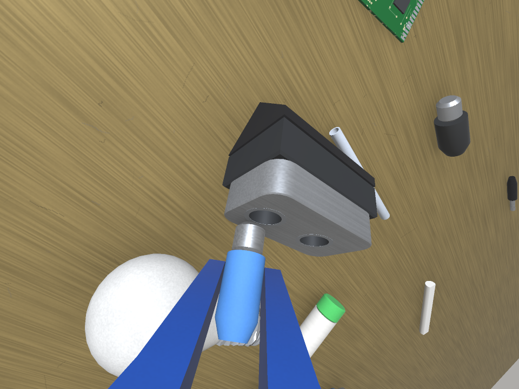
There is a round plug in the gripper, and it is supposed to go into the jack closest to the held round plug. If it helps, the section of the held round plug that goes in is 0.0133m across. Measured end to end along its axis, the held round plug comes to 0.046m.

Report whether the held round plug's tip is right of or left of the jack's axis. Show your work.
Tip at (251, 225), jack at (265, 217)
Gap along the axis ≈ 1.2 mm
Pushed straight in, it lands at (251, 223)
Its miss has a component of 12.7 px left
Scale that way ≈ 2.28 px/mm
Offset = 12.7 / 2.28 = 5.6 mm
=> left
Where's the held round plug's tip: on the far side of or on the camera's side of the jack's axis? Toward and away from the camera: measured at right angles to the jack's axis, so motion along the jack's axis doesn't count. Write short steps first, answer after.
Tip at (251, 225), jack at (265, 217)
Gap along the axis ≈ 1.2 mm
Pushed straight in, it lands at (251, 223)
Its miss has a component of 7.5 px away from the camera
Scale that way ≈ 0.92 px/mm
Offset = 7.5 / 0.92 = 8.2 mm
=> far side
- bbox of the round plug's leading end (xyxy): [241, 221, 261, 229]
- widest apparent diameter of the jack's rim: 33 px
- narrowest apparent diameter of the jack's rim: 14 px
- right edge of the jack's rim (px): (281, 220)
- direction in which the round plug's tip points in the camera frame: [0.13, -0.86, 0.49]
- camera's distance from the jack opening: 11.1 cm
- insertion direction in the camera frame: [0.13, -0.86, 0.49]
